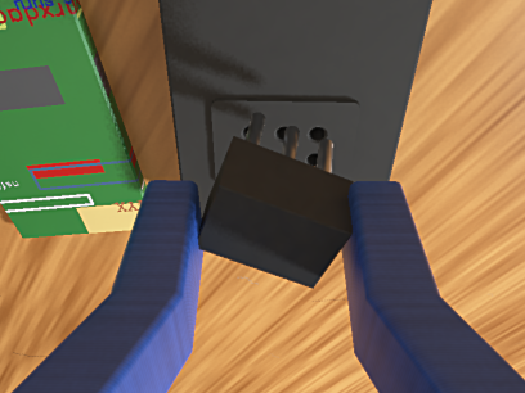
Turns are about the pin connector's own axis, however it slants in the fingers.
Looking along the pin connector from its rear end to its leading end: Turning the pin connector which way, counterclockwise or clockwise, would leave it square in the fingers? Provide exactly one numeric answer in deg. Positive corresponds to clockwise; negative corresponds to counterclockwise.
-21
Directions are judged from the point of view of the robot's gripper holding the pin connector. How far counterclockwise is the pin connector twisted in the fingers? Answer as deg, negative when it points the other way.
-21
